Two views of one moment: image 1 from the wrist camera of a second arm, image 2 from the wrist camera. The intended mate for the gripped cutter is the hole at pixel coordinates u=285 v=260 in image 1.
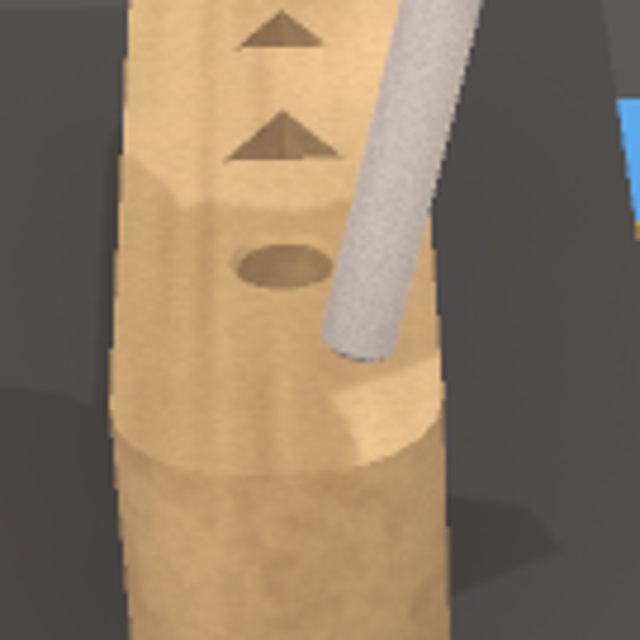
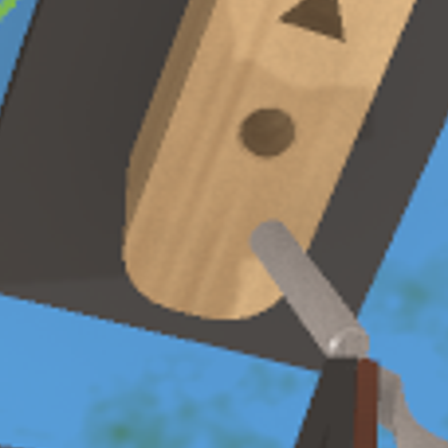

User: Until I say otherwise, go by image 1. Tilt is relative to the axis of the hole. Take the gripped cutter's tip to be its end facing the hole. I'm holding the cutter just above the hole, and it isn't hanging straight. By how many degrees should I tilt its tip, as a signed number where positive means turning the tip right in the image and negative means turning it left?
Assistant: 14.9°
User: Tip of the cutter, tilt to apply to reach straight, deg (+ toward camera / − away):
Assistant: -5.9°
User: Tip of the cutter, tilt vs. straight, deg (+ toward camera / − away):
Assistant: 5.9°
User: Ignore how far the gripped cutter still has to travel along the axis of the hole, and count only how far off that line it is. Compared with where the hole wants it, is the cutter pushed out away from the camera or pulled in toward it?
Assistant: Pulled in
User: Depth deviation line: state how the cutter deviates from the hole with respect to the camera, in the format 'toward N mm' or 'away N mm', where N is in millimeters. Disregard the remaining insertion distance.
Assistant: toward 14.1 mm
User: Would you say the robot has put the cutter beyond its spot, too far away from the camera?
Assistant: No
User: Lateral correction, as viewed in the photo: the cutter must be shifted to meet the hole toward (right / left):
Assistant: Left
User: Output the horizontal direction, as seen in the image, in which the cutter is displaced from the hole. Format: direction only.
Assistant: right
